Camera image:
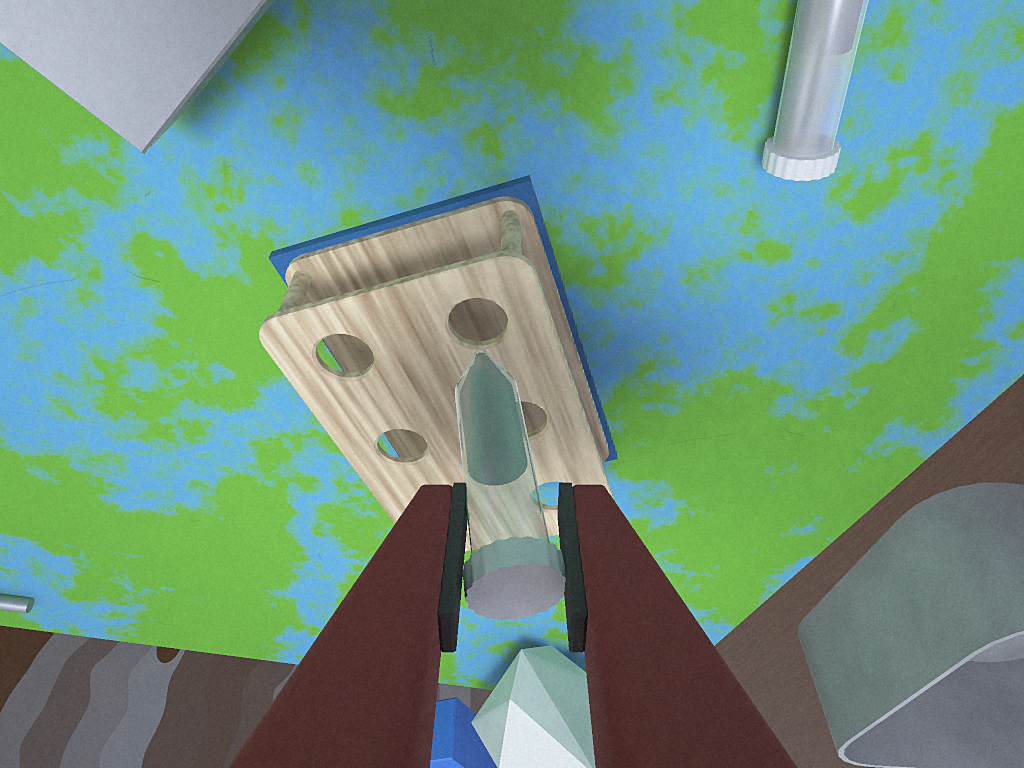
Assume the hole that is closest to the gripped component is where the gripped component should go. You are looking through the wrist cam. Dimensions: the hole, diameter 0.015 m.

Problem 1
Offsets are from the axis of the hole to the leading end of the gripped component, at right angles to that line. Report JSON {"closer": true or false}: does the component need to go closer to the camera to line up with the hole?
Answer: {"closer": false}
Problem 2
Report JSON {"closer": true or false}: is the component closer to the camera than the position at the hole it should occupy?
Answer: {"closer": true}
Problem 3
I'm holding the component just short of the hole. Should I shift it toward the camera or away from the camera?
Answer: I should shift it away from the camera.
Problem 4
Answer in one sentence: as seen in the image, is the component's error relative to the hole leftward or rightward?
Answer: Its error is rightward.
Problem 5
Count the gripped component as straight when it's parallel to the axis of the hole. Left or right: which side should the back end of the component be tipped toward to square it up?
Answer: Left
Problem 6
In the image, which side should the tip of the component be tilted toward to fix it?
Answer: Right
